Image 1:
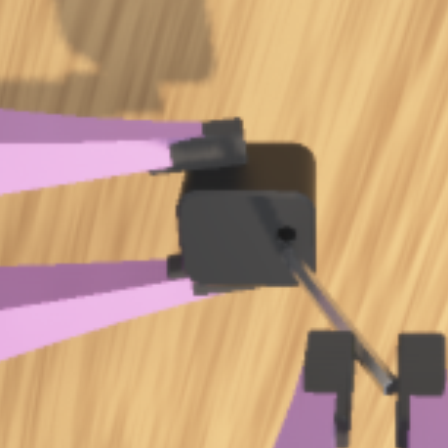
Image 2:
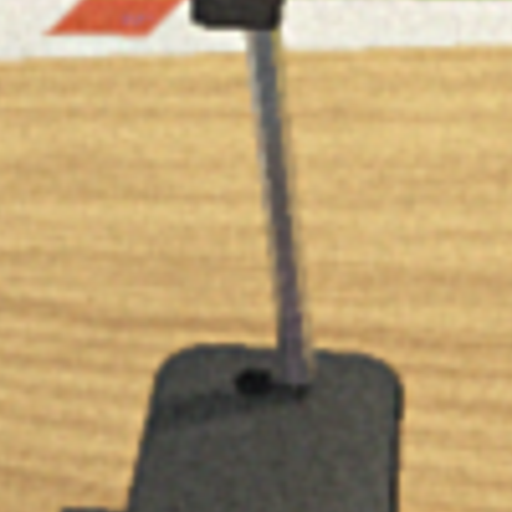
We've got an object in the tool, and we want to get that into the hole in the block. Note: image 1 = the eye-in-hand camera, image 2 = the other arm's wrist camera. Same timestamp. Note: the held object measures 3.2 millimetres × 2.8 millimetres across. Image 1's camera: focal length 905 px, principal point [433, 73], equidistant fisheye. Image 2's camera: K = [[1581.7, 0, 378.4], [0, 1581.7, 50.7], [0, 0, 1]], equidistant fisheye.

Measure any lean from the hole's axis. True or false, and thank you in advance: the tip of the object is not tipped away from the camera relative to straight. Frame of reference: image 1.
False

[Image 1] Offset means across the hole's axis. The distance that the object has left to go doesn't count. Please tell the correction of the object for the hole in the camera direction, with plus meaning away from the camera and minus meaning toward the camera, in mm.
-3.9 mm

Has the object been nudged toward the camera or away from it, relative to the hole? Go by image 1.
Away from it

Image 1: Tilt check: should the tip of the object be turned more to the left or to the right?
right

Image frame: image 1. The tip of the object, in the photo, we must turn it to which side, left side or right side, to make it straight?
right

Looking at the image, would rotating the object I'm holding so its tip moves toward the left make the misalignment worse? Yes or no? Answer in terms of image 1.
Yes
